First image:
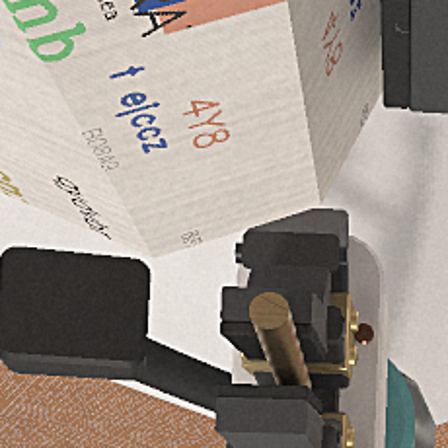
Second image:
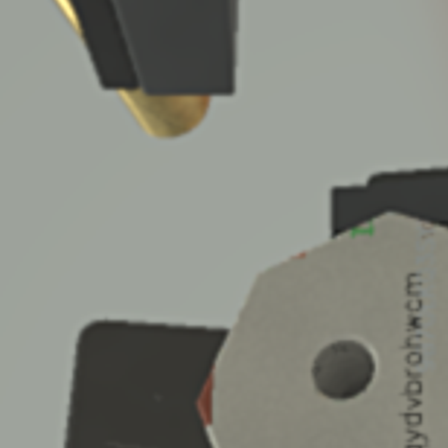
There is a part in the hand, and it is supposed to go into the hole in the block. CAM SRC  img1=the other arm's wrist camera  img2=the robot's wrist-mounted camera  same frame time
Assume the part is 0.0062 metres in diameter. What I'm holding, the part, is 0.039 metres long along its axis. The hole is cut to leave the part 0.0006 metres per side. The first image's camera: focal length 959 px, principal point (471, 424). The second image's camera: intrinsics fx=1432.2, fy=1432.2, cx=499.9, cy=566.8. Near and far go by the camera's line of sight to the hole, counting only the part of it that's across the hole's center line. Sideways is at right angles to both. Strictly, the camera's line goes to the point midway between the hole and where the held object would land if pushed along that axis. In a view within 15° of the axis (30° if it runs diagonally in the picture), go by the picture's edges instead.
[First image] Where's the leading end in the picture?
(269, 310)
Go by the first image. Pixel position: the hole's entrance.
(201, 111)
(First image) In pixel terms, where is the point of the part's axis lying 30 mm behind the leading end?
(290, 372)
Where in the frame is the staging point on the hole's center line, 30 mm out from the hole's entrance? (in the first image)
(246, 242)
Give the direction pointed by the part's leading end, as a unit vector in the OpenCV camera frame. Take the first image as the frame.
[0.07, -0.27, -0.96]
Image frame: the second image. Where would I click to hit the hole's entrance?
(342, 367)
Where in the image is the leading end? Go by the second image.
(171, 103)
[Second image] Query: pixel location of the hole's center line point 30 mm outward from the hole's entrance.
(263, 240)
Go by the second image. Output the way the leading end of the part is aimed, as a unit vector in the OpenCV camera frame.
[0.14, 0.26, 0.96]
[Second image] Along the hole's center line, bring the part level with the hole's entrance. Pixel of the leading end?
(337, 367)
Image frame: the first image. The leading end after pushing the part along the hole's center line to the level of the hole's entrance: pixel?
(202, 115)
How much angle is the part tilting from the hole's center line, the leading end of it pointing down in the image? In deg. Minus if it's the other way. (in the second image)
0
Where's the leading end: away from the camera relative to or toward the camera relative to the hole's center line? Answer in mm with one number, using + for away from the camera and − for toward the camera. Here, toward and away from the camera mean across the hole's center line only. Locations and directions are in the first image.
-1
